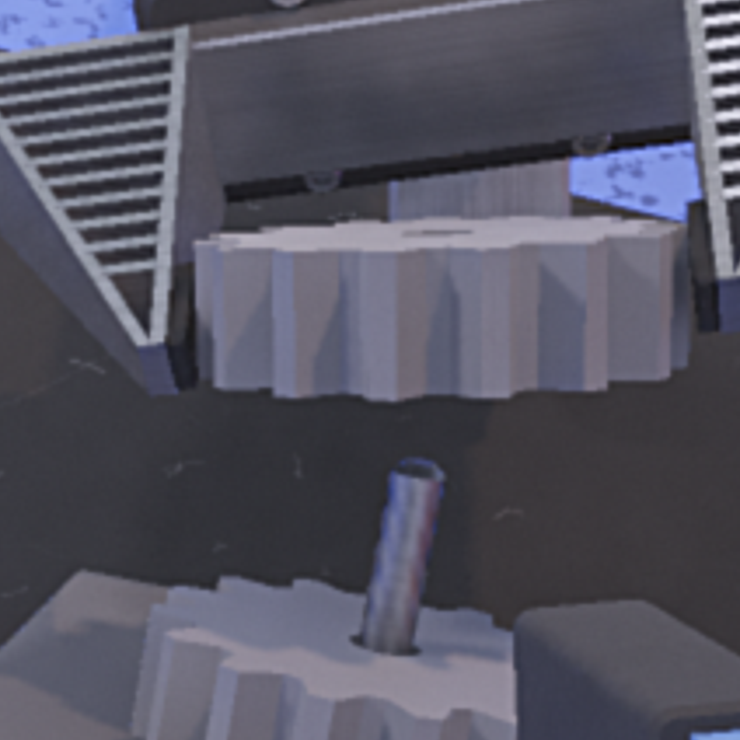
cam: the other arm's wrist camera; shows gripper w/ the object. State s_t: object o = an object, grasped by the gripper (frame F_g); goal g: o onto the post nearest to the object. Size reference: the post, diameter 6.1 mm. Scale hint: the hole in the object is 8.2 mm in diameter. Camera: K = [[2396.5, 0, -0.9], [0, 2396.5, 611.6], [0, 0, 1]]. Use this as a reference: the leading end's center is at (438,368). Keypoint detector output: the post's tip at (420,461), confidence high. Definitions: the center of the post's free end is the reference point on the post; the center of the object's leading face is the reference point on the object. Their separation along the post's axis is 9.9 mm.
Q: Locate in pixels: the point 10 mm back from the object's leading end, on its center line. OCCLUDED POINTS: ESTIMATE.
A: (438,278)

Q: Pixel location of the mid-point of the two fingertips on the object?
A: (436,338)

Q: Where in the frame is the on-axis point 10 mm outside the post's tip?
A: (438,373)

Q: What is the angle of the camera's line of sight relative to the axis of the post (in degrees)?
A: 80 degrees

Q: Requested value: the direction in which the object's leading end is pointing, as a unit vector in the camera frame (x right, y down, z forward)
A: [0.04, 0.98, 0.21]

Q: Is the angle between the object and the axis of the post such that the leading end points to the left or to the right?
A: right

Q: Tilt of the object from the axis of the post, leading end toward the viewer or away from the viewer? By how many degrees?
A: toward, 1 degree

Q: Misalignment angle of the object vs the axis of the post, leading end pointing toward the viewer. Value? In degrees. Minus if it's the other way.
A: 1

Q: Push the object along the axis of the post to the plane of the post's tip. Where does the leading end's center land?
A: (421,454)
